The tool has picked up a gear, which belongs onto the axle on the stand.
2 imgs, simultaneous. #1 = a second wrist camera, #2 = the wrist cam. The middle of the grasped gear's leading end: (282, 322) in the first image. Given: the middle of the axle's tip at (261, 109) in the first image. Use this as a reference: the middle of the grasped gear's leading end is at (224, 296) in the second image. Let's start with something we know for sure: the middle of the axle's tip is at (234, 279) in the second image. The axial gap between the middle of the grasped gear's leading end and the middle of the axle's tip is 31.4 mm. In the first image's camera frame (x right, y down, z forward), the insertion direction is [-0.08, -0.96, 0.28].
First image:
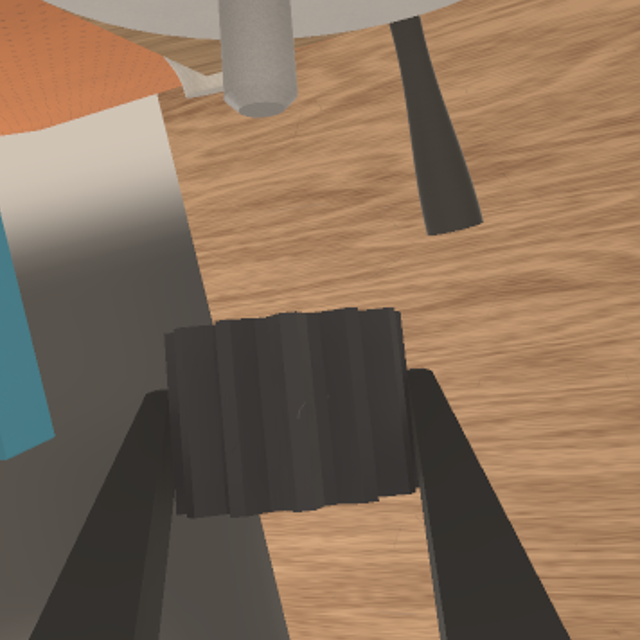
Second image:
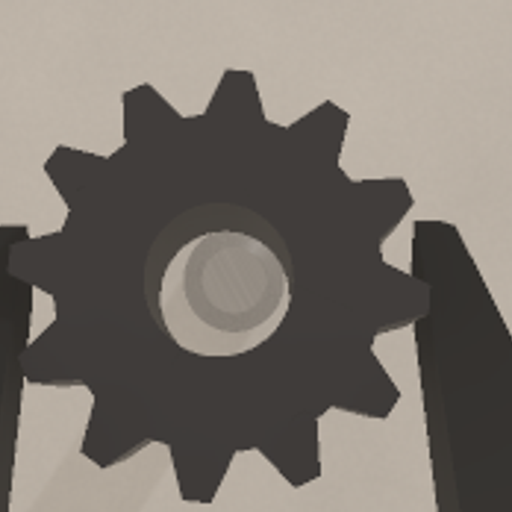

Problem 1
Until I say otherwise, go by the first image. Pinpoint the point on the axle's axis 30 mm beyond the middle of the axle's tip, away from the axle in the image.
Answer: (276, 314)
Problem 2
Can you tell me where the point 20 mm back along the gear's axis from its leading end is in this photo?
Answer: (297, 474)
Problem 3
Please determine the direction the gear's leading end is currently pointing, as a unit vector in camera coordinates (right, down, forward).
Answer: [-0.10, -0.97, 0.22]
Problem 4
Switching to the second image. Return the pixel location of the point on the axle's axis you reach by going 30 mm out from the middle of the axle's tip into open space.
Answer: (235, 279)
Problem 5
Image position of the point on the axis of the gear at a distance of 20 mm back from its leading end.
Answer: (219, 281)
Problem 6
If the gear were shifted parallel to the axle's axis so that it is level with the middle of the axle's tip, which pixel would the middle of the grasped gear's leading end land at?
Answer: (225, 294)
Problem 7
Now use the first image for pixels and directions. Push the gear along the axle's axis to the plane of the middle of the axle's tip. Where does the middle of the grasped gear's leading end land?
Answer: (267, 105)
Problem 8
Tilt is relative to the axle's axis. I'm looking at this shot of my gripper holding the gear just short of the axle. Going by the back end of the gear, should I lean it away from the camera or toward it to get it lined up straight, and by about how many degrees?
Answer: Toward the camera, 4°
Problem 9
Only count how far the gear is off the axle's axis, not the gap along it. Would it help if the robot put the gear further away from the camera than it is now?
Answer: Yes
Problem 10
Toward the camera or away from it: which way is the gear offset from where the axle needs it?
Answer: Toward
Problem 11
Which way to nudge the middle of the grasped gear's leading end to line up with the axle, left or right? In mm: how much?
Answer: Left, 0.8 mm
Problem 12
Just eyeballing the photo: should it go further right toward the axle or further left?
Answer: It should go further left.
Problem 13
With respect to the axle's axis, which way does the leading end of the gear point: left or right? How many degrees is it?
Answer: Left, 1°
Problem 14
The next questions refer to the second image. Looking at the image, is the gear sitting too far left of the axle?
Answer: Yes
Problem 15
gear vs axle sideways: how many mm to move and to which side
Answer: 0.9 mm, right
